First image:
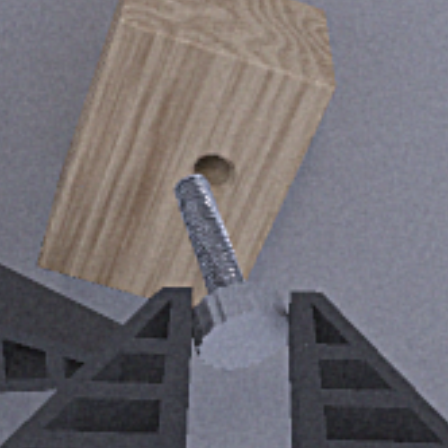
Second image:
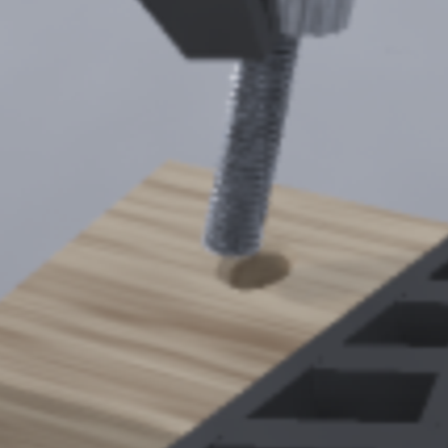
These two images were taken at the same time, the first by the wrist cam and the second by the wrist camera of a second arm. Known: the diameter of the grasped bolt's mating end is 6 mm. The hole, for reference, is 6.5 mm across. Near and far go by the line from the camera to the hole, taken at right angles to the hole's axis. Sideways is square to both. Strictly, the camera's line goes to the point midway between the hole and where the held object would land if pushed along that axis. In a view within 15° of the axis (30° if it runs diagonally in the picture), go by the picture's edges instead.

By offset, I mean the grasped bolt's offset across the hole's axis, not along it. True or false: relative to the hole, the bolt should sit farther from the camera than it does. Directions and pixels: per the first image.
True
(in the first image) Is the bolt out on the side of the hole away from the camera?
No
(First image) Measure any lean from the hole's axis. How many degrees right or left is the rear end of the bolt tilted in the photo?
18° right.
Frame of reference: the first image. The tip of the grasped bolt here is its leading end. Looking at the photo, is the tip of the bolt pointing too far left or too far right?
It's pointing too far left.
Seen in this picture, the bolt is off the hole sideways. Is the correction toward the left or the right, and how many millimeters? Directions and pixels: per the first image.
Toward the right, 3.4 mm
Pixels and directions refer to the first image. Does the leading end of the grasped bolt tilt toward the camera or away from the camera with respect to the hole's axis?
Toward
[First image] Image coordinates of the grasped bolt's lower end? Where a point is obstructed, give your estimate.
(190, 186)
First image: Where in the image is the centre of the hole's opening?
(211, 174)
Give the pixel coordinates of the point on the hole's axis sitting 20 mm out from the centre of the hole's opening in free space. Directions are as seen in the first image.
(208, 245)
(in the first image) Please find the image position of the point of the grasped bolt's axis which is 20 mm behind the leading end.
(224, 281)
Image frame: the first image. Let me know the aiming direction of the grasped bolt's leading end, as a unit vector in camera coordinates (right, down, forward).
[-0.26, -0.68, 0.69]
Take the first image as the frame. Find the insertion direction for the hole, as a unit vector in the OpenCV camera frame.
[0.03, -0.49, 0.87]
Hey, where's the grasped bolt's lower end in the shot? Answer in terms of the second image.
(230, 247)
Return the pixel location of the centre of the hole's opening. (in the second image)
(257, 264)
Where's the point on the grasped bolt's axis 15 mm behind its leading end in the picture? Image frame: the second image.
(257, 111)
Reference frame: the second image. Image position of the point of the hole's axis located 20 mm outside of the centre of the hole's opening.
(223, 107)
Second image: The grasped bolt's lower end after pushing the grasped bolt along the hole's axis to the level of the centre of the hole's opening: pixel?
(239, 285)
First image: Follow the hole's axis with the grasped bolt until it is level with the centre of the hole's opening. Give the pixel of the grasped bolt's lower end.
(191, 169)
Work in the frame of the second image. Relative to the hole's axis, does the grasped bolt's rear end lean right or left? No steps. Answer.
Right
